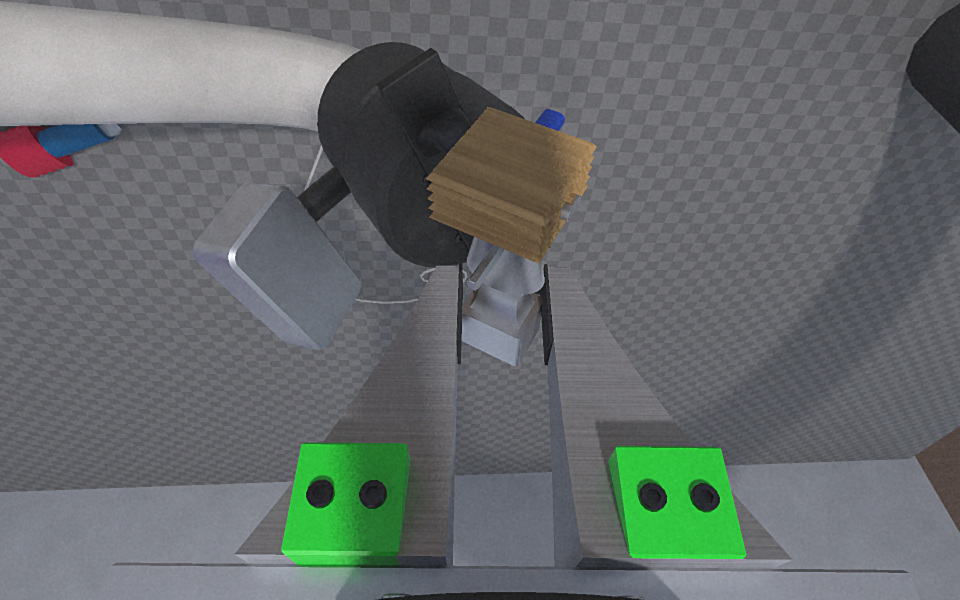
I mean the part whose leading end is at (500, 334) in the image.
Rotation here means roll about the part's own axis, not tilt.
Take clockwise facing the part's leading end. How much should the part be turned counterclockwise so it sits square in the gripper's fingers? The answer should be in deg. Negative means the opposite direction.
-28
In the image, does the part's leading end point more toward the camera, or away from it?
Away
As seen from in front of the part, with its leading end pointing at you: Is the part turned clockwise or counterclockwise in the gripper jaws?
Counterclockwise
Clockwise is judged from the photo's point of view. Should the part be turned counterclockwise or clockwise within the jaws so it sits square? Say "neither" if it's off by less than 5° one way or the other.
Counterclockwise
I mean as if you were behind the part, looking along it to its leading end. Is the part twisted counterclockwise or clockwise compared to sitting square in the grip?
Clockwise
